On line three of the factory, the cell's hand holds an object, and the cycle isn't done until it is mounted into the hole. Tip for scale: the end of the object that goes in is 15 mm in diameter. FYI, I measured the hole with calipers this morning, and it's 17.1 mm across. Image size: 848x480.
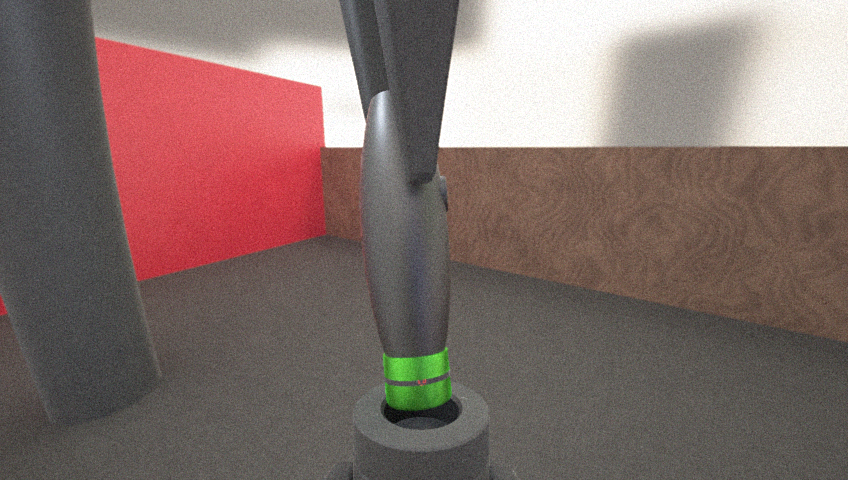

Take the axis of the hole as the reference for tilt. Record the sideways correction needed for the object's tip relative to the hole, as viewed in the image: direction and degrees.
Left, 5°
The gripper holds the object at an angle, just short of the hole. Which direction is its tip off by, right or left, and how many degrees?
Right, 5 degrees
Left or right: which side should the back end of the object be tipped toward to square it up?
Right
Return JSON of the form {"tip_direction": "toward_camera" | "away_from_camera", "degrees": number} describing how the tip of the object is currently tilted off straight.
{"tip_direction": "toward_camera", "degrees": 10}
